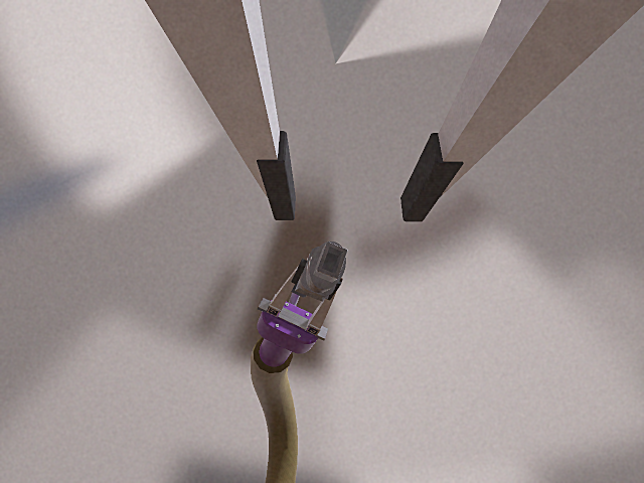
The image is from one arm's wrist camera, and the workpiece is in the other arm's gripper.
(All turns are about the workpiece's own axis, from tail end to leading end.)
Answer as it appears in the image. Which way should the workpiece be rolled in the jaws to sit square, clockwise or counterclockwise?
Clockwise

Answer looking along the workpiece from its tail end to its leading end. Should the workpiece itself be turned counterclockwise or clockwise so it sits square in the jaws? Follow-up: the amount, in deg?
Counterclockwise, 4 degrees

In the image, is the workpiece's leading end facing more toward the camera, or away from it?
Toward
